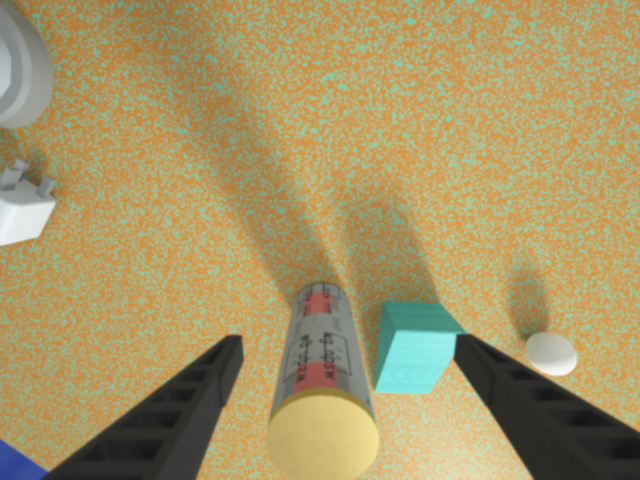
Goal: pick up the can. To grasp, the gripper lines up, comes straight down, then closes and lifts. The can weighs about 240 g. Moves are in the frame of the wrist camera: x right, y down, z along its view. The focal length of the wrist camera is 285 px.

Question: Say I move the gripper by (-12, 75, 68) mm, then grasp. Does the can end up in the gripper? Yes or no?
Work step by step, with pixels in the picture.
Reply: Open fingertips: (253, 427) and (382, 427)
Their height above the table: 98 mm
Way in: clear.
The fingers overlap it by 36 mm from their tips.
They only catch its edge, so the first finger pushes it aside.
Answer: No

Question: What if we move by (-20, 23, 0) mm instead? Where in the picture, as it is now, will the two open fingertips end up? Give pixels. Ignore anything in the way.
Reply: (189, 407) and (399, 407)

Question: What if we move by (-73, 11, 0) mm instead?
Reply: (49, 377) and (259, 376)

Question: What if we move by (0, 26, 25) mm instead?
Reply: (258, 382) and (428, 382)

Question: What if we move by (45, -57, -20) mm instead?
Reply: (372, 187) and (630, 185)
